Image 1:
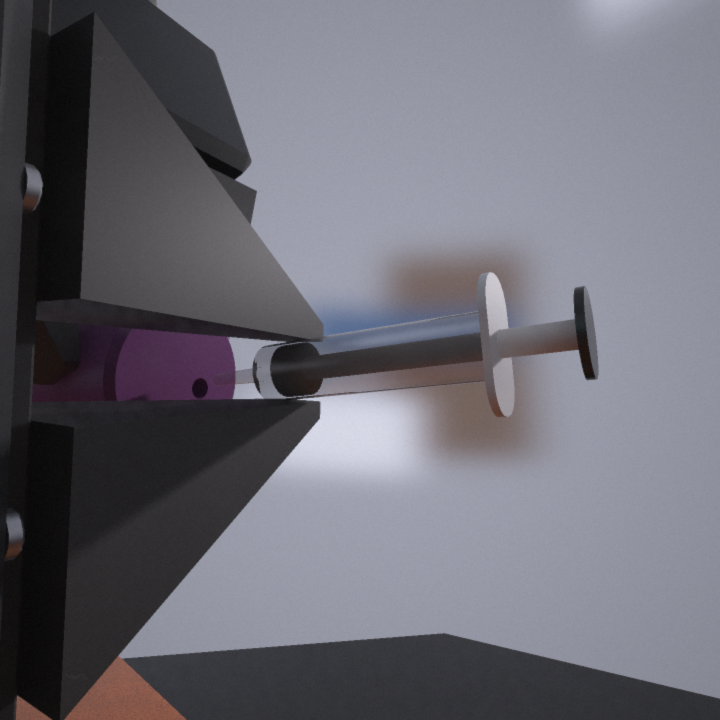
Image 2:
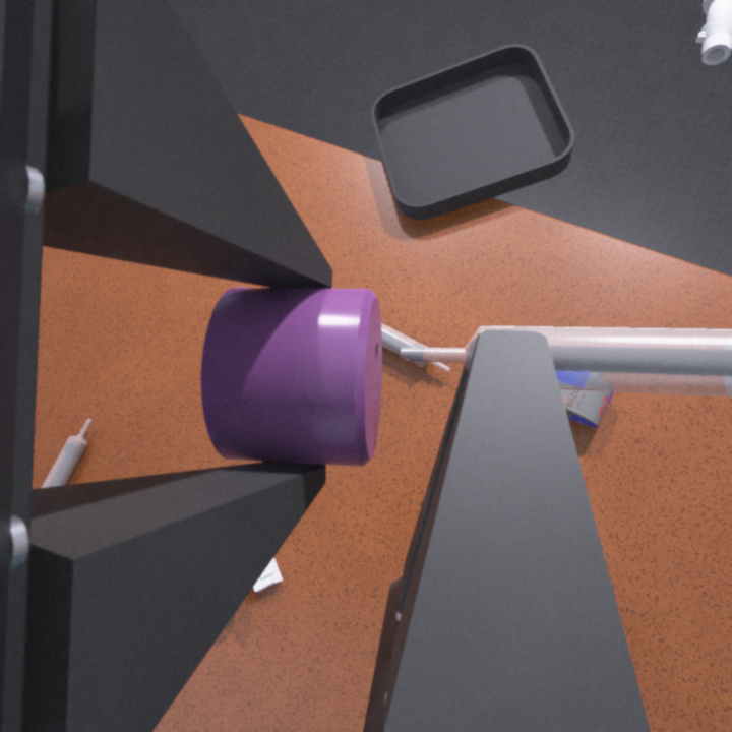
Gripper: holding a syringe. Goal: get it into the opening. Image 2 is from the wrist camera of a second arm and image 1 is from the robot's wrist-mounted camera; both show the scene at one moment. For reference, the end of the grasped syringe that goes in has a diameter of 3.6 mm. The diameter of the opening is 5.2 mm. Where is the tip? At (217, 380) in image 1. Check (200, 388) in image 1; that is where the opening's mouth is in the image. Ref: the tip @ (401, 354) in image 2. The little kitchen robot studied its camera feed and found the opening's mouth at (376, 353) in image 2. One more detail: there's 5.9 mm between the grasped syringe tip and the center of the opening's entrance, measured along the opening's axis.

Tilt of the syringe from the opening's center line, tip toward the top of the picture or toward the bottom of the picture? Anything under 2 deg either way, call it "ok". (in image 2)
ok
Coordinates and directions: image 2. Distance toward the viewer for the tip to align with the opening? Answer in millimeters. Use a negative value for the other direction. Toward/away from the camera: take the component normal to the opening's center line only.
-2.3
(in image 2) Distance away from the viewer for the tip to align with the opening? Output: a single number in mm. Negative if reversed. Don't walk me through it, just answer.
2.3
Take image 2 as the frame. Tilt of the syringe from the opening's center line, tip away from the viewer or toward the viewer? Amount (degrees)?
8 deg away
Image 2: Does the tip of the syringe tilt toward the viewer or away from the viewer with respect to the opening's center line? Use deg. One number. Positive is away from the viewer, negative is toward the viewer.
8
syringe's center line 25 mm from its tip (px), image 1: (299, 369)
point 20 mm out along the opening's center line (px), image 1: (261, 392)
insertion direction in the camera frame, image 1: [-0.87, -0.02, 0.49]
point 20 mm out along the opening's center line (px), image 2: (464, 356)
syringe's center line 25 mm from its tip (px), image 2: (517, 357)
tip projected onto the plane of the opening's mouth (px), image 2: (375, 353)
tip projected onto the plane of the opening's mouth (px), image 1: (200, 379)
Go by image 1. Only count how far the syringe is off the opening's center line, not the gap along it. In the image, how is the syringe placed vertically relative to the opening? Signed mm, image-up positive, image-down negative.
+2.3 mm
